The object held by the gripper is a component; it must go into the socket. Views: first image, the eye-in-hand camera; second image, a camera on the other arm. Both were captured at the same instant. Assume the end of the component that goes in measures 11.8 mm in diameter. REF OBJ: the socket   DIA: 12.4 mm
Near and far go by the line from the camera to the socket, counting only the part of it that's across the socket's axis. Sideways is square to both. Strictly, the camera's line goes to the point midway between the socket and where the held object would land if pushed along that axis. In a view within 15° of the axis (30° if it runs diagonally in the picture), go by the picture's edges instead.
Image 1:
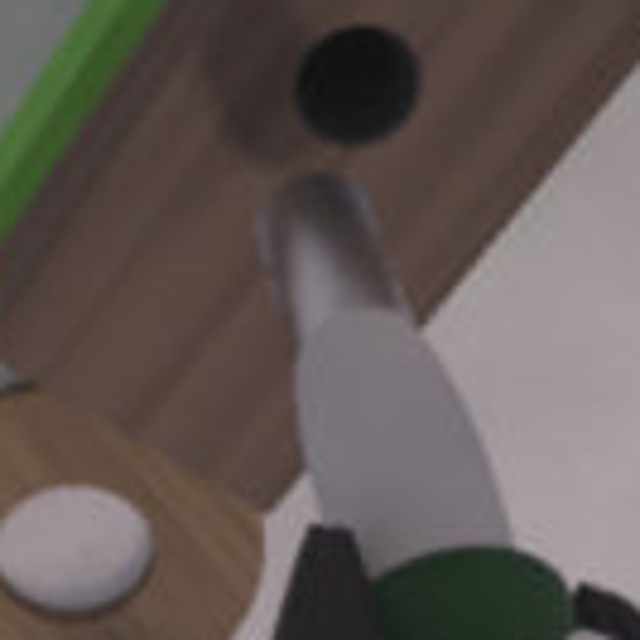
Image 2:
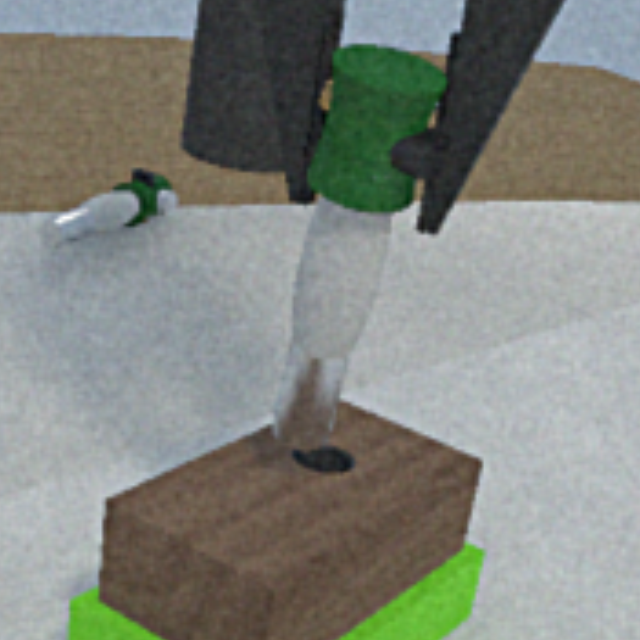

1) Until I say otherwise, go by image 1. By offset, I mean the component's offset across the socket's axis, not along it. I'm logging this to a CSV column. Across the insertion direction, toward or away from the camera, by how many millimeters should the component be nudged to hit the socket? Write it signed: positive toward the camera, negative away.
7
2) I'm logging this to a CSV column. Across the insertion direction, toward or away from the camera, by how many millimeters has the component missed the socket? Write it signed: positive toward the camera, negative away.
-7
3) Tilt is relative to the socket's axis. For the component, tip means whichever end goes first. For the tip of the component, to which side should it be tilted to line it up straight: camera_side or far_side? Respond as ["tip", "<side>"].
["tip", "far_side"]
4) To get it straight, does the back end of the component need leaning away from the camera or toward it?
Toward the camera
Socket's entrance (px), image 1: (357, 86)
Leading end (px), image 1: (311, 217)
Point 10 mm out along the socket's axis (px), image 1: (375, 118)
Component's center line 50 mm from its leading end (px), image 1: (432, 571)
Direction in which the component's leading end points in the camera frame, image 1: [-0.06, -0.64, 0.76]
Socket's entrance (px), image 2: (323, 458)
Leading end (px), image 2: (300, 432)
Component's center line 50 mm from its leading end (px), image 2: (353, 216)
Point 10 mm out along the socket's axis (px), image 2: (330, 415)
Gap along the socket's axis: 10 mm
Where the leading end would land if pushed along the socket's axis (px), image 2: (293, 477)
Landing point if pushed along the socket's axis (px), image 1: (297, 180)
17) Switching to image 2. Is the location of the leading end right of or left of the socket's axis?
Left
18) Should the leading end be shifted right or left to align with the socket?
Right
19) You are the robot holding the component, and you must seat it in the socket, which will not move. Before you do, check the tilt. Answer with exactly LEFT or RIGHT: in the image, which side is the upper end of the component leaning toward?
RIGHT
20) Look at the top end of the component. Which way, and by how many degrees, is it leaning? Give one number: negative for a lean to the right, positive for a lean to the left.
-4°
